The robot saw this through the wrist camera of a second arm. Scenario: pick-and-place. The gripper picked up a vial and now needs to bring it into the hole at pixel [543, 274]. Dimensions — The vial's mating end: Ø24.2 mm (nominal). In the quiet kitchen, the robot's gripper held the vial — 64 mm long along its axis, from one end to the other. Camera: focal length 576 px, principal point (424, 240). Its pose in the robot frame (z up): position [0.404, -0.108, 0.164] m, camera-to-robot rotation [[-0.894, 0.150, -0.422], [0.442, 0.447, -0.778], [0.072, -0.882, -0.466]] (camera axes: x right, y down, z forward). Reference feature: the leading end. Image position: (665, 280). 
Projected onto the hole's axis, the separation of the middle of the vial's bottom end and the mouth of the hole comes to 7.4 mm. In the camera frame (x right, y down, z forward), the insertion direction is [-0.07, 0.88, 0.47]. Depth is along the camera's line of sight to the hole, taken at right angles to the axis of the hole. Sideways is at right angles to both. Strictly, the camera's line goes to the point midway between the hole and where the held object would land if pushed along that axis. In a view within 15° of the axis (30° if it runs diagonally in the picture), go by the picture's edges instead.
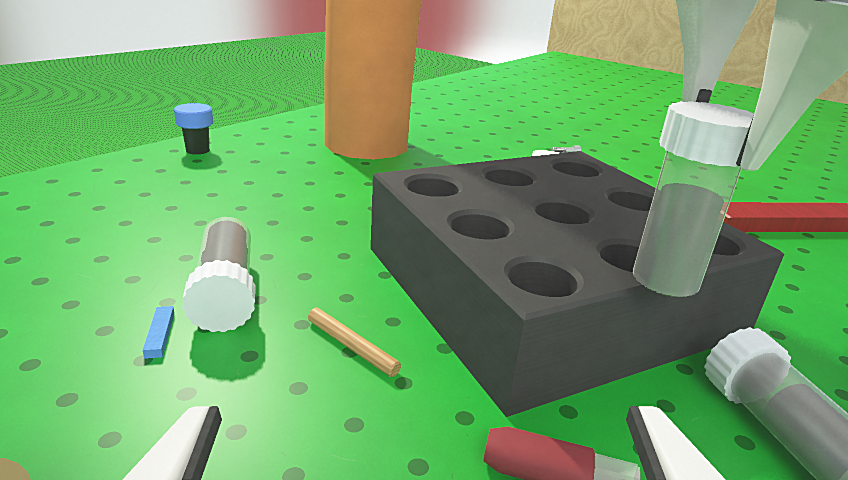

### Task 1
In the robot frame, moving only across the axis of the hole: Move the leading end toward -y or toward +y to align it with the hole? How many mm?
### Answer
29.3 mm -y
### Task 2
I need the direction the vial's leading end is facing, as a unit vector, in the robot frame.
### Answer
[0.00, 0.00, -1.00]
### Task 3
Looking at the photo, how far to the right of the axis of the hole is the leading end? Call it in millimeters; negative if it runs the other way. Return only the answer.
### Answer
44.3
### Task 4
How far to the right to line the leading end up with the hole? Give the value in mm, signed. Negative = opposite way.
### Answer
-44.3
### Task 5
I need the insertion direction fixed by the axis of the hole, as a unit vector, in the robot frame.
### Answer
[0.00, 0.00, -1.00]
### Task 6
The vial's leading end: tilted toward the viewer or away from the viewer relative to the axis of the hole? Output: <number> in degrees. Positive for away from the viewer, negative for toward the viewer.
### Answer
0
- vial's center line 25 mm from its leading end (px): (683, 221)
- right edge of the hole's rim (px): (578, 283)
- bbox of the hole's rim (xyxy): [508, 257, 578, 294]
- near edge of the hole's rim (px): (536, 291)
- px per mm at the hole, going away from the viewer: 1.3
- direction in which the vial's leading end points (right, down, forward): [-0.07, 0.88, 0.47]
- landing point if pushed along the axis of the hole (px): (659, 297)
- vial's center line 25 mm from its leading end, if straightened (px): (683, 221)
